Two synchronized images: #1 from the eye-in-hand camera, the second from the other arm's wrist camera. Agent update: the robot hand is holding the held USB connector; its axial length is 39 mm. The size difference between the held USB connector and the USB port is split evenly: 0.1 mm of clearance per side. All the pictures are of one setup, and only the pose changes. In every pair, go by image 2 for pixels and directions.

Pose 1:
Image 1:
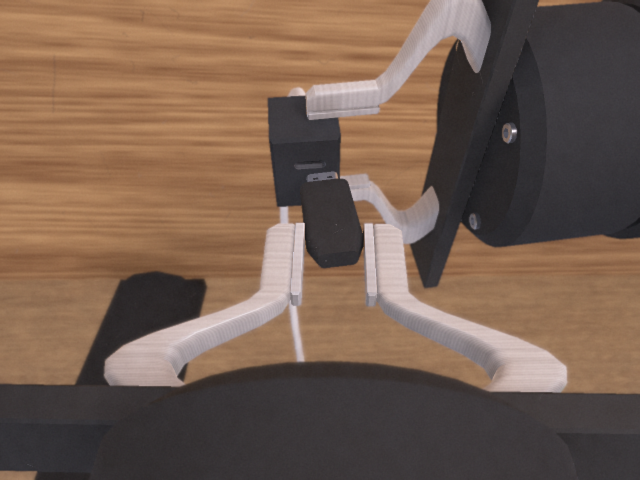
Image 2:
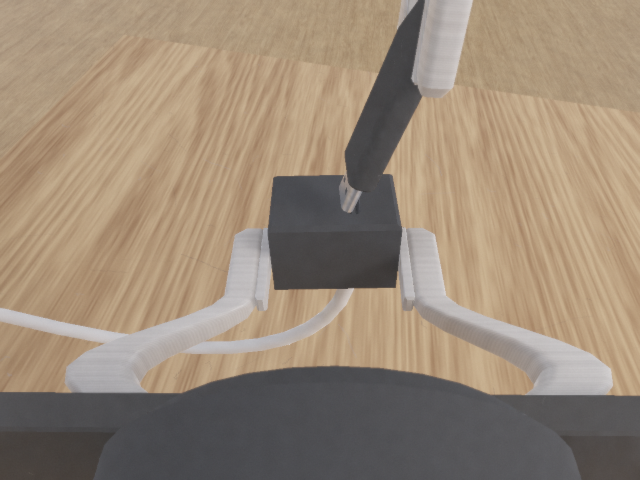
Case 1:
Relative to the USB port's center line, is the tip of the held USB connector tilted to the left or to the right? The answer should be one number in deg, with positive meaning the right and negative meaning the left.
-20
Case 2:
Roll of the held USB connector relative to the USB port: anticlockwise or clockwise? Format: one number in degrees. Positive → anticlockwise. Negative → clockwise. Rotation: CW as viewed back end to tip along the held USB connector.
3
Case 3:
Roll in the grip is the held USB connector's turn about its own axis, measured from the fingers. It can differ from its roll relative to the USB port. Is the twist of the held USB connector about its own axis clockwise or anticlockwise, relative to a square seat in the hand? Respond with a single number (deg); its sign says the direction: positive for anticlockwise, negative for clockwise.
4
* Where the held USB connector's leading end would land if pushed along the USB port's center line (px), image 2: (345, 210)
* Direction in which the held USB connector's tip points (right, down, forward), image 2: [-0.32, 0.69, 0.65]

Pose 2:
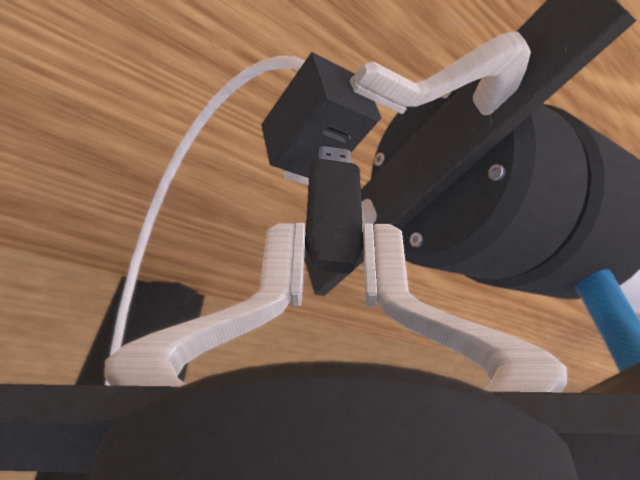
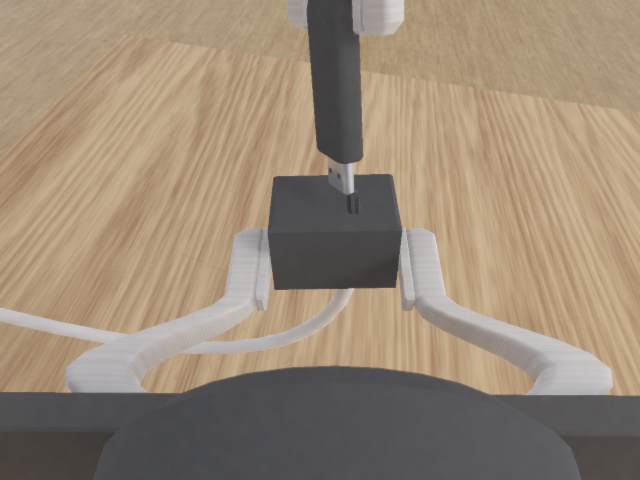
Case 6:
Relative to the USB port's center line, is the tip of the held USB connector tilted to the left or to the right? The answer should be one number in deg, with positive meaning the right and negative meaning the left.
3
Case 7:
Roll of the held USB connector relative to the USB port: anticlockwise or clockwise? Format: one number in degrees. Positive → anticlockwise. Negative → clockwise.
26
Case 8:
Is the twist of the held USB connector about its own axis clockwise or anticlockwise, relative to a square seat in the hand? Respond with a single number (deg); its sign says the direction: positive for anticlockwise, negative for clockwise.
-10
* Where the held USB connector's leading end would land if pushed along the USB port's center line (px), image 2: (341, 201)
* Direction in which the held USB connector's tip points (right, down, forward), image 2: [0.07, 0.88, 0.48]

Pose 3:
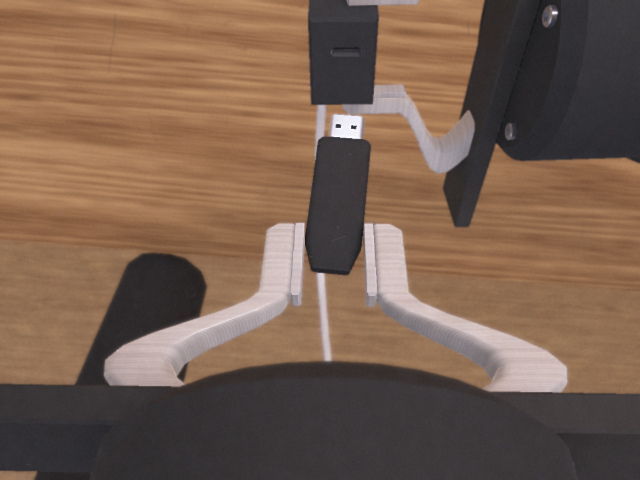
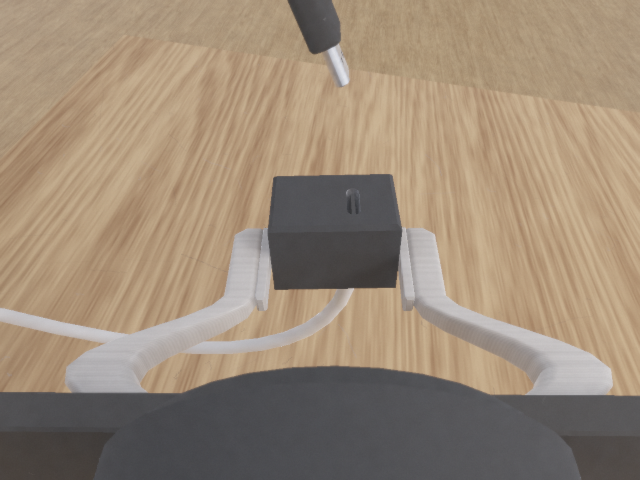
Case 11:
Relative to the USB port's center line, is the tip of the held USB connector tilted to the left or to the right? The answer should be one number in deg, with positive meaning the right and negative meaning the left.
22
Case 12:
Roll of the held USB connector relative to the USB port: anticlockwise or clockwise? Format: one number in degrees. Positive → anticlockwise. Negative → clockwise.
0
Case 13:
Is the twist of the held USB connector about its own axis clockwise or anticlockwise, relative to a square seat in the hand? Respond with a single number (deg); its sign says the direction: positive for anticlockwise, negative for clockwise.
1
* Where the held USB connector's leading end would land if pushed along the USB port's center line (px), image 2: (341, 201)
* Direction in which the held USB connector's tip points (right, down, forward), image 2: [0.40, 0.74, 0.55]

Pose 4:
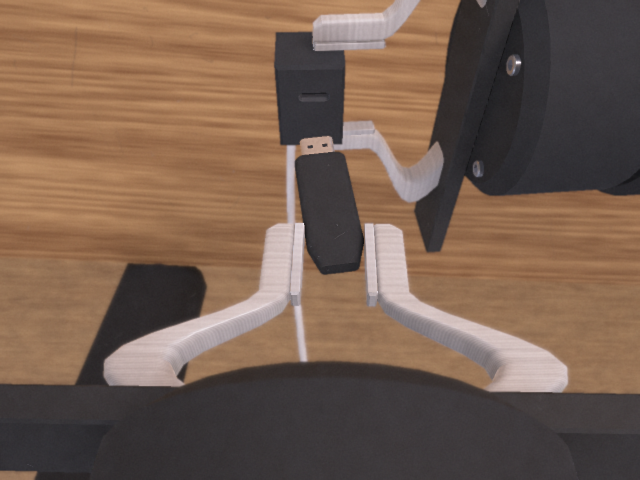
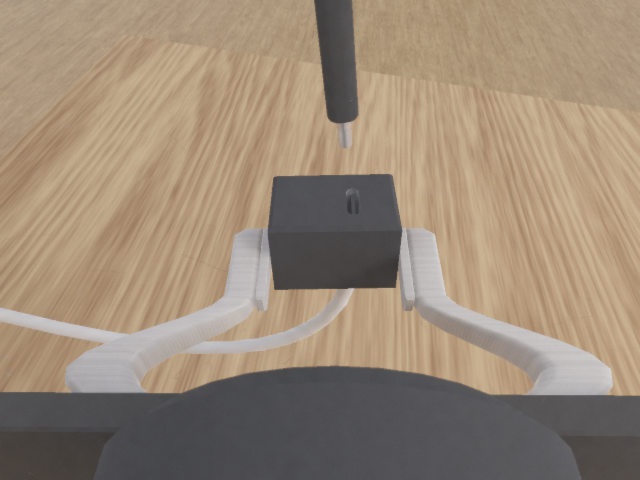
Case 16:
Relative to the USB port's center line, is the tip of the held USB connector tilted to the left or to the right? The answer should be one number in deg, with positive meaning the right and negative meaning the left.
4
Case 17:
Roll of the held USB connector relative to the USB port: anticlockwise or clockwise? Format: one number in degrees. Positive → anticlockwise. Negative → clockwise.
1
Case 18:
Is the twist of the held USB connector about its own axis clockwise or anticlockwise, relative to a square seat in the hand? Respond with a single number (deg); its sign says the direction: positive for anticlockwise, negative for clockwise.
0
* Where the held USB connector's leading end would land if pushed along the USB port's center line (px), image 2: (343, 201)
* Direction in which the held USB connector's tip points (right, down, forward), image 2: [0.10, 0.65, 0.75]

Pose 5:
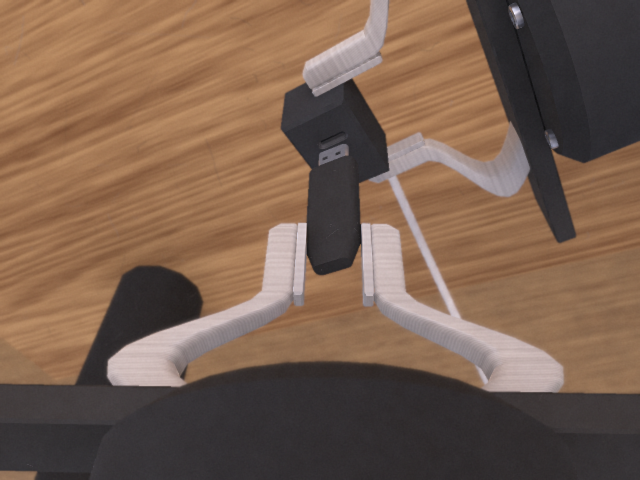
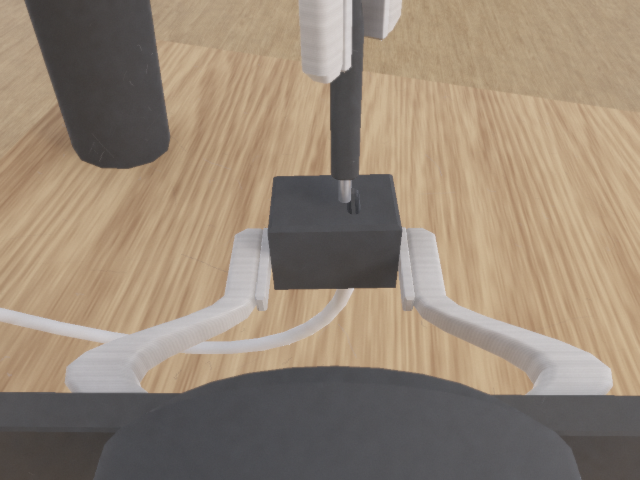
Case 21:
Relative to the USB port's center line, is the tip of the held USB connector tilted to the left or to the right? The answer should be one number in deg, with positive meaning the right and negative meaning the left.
0
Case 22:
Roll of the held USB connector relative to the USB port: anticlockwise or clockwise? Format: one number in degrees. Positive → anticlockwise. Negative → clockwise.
-4
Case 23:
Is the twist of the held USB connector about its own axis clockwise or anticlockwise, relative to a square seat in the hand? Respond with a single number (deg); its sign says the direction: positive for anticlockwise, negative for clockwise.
26
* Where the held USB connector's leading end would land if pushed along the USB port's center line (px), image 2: (344, 199)
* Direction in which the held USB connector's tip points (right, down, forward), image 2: [0.02, 0.73, 0.68]
